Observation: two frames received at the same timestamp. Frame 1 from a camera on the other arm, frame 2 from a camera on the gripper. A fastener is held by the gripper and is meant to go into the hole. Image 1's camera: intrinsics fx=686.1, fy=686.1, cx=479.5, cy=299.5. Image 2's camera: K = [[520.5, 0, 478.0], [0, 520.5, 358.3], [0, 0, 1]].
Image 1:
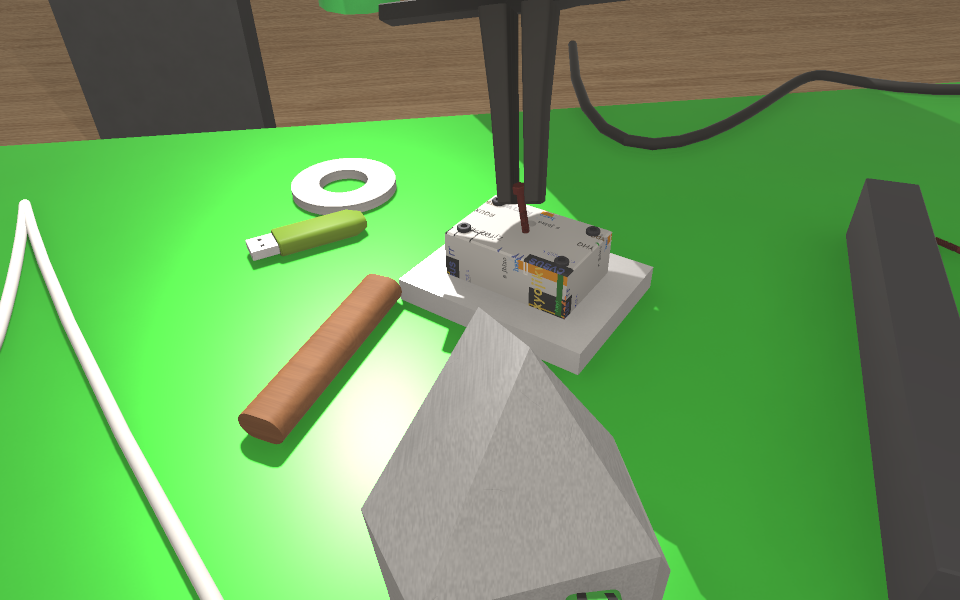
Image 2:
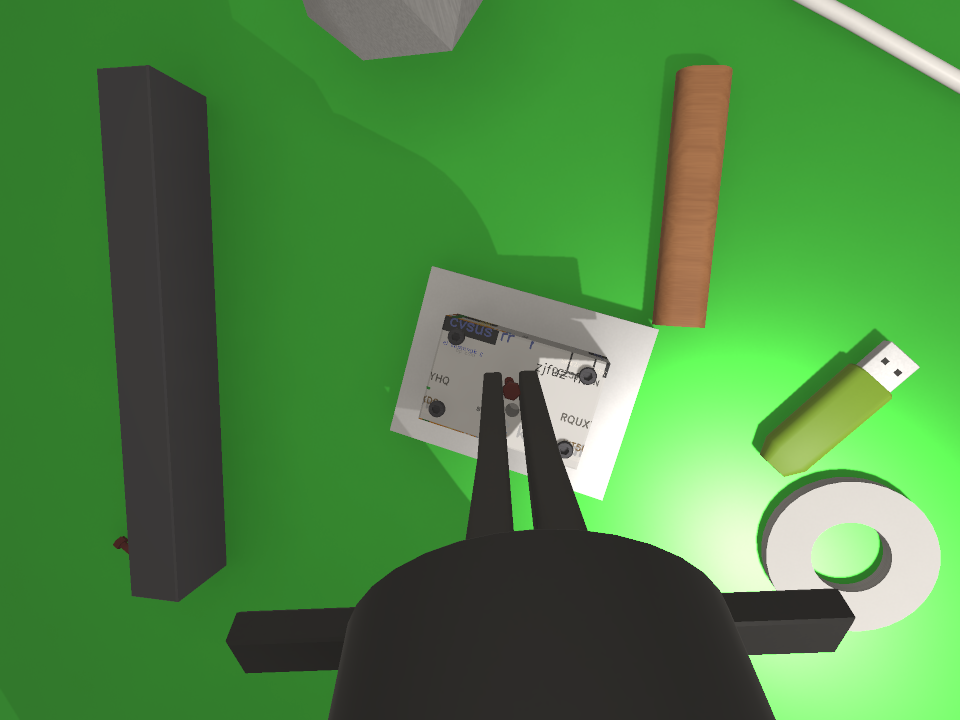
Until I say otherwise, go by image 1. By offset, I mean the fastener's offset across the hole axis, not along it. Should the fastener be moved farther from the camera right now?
Yes
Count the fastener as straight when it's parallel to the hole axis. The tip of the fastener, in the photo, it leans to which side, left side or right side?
right
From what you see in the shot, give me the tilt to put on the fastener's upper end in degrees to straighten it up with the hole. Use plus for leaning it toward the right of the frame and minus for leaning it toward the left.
9°
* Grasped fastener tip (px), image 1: (526, 231)
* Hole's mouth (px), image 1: (530, 223)
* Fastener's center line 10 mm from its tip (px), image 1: (522, 208)
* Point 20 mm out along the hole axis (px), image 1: (531, 177)
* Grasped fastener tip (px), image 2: (509, 381)
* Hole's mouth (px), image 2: (512, 410)
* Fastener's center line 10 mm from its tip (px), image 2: (510, 386)
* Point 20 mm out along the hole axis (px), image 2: (504, 424)
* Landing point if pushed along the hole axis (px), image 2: (509, 380)
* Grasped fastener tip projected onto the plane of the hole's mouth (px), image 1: (525, 236)
